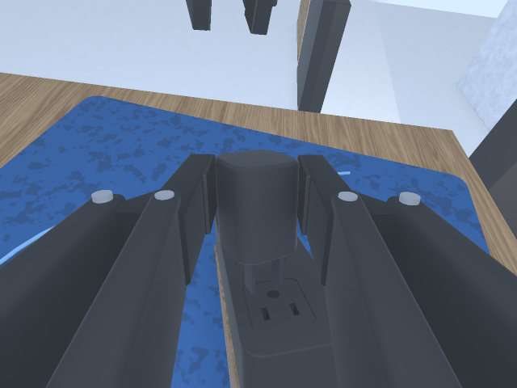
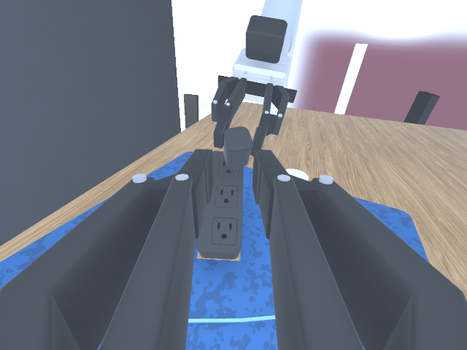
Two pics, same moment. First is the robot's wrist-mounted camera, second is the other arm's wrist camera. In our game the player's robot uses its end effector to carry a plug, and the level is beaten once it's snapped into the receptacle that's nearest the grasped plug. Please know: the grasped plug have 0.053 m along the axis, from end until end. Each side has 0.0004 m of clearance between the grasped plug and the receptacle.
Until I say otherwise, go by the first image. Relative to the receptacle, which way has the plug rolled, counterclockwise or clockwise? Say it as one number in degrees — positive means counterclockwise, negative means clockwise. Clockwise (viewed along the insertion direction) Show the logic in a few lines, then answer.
Across its tip, its midline runs from (242, 284) to (271, 274)
Matched to the receptacle, that would run from (241, 281) to (273, 276)
So it's rolled about 17° counterclockwise
Answer: +17

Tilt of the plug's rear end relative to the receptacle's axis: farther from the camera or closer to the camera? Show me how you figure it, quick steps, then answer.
Tip at (257, 278)
50 mm back along its center line: (255, 165)
If it were straight, that would be at (257, 167)
The difference has a component of 1.9 px farther from the camera
At about 0.79 px/mm, that's 1.9 / 0.79 = 2.4 mm
Its rear end leans asin(2.4 / 50) = 3° that way, so its tip points closer to the camera
Answer: Farther

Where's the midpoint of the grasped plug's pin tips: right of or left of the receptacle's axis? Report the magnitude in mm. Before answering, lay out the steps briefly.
Tip at (257, 278), receptacle at (276, 302)
Gap along the axis ≈ 11.3 mm
Pushed straight in, it lands at (257, 300)
Its miss has a component of 19.0 px left
Scale that way ≈ 2.27 px/mm
Offset = 19.0 / 2.27 = 8.4 mm
Answer: Left, 8.4 mm
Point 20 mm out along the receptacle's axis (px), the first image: (277, 263)
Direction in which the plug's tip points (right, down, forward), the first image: [0.01, 0.95, 0.32]
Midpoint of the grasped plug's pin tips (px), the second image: (235, 164)
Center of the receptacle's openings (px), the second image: (228, 167)
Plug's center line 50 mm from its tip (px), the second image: (237, 138)
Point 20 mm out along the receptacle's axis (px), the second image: (229, 158)
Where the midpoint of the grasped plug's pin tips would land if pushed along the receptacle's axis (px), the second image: (234, 169)

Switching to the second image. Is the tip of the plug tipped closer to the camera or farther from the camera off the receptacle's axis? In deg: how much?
Farther, 3°

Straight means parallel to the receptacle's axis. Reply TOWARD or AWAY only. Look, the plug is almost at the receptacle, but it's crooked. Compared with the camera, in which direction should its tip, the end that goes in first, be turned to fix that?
TOWARD
